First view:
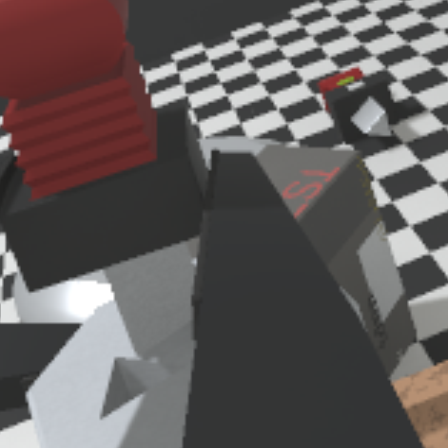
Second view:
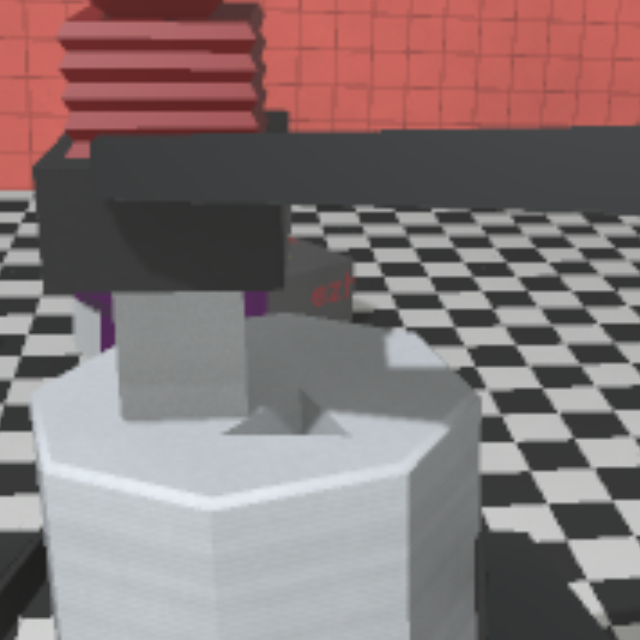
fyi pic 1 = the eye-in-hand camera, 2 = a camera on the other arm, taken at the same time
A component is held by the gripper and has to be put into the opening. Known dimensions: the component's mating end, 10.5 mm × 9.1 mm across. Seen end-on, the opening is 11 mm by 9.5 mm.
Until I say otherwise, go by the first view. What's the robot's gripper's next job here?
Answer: Turn the component 6.3 degrees clockwise, as seen from its tail end. Shift the component 5.1 mm to the left and 7.9 mm nearer to the camera. Then push it straight in.
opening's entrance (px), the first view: [134, 379]
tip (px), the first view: [162, 324]
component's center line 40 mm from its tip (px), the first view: [51, 28]
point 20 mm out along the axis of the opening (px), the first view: [75, 226]
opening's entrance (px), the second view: [290, 419]
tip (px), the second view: [188, 404]
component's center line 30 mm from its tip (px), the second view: [170, 61]
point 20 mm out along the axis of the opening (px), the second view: [281, 193]
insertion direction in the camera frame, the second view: [-0.01, 0.95, 0.30]
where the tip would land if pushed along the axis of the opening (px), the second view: [189, 406]
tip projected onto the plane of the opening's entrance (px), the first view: [162, 326]
